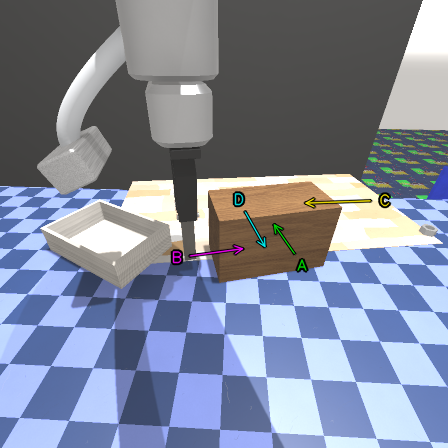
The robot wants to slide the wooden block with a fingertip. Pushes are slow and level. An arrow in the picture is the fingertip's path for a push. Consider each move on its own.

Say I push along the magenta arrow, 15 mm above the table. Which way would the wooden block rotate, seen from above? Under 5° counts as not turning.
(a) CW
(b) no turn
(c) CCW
b

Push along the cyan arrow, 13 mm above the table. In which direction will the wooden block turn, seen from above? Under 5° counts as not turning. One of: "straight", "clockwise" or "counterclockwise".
straight
